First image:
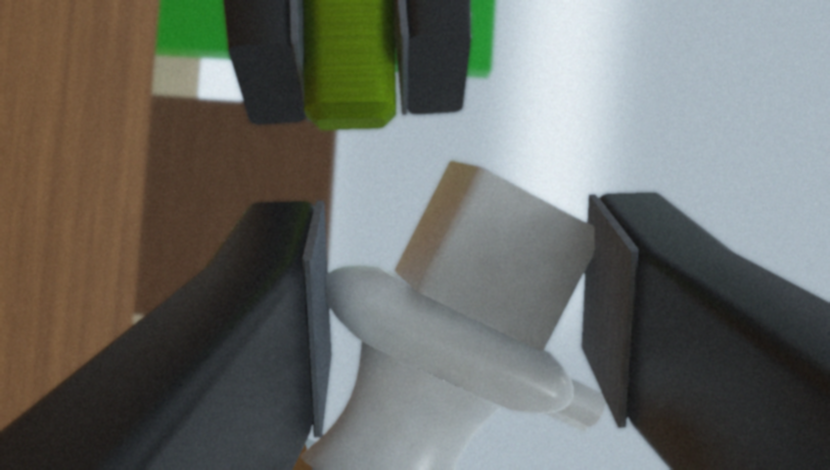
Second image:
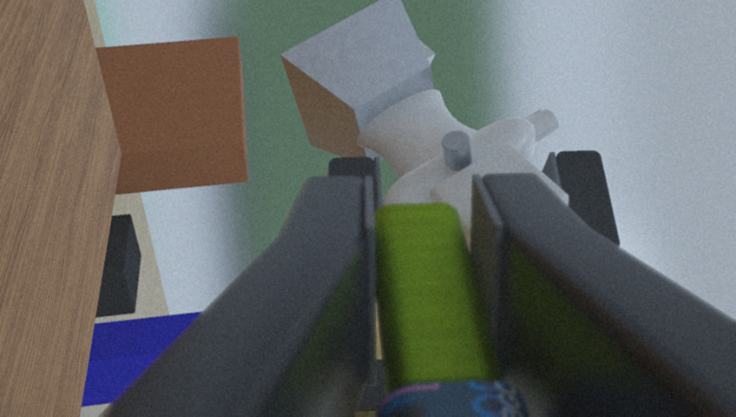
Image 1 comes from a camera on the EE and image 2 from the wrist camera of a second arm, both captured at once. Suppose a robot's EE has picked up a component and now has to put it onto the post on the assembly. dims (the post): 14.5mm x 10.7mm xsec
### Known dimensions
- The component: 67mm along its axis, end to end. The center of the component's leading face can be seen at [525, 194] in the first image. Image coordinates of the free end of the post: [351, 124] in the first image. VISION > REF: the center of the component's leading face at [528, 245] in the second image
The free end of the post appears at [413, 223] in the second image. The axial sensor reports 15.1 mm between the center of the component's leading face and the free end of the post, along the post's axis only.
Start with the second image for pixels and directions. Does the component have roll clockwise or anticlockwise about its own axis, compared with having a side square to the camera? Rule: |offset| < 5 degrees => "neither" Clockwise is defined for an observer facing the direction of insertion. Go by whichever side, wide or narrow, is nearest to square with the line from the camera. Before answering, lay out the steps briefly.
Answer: Across its leading end, its midline runs from [487, 272] to [568, 219]
Square to the camera, that would run from [492, 281] to [565, 209]
So it's rolled about 23° anticlockwise
Final answer: Anticlockwise
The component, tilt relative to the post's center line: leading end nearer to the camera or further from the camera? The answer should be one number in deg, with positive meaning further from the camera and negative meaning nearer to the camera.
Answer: 19
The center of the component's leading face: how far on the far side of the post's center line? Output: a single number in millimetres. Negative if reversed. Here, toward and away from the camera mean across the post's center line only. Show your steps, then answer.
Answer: The second image: leading end at [528, 245], post at [413, 223]
The first image: leading end at [525, 194], post at [351, 124]
Let g be the gap along the axis, d the offset away from the second image's camera, and s the offset to the right in the second image
s ≈ 18.5 mm
In the second image it looks -8.1 mm out along the axis: 0.58 g - 0.81 d + 0.1 s = -8.1
In the first image it looks 9.9 mm out along the axis: 0.96 g - 0.26 d + 0.07 s = 9.9
Solving: g = 15.2 mm, d = 23.2 mm
Final answer: 23.2
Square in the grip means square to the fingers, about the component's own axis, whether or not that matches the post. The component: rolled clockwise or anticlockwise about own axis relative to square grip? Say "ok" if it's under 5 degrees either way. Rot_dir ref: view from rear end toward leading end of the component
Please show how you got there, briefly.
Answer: Across its leading end, its midline runs from [487, 272] to [568, 219]
Square in the fingers, that would run from [487, 265] to [567, 226]
So it's rolled about 12° clockwise
Final answer: Clockwise
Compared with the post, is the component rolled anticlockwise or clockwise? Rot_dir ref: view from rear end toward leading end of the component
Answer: Clockwise
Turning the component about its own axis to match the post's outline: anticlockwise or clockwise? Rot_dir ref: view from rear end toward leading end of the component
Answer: Anticlockwise
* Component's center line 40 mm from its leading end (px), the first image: [393, 450]
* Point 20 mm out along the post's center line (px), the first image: [353, 250]
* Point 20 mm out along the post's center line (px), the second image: [402, 161]
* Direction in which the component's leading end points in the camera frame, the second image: [0.52, 0.61, -0.60]
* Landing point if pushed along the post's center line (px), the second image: [547, 296]
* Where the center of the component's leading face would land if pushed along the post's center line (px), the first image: [519, 88]
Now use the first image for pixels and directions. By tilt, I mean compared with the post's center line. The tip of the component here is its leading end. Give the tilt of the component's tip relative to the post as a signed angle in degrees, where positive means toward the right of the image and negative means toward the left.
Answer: +29°
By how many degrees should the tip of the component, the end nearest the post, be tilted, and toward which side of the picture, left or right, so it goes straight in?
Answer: 29° to the left
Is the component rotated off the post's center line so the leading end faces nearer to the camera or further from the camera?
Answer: Nearer
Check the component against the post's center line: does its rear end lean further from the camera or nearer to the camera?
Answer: Further
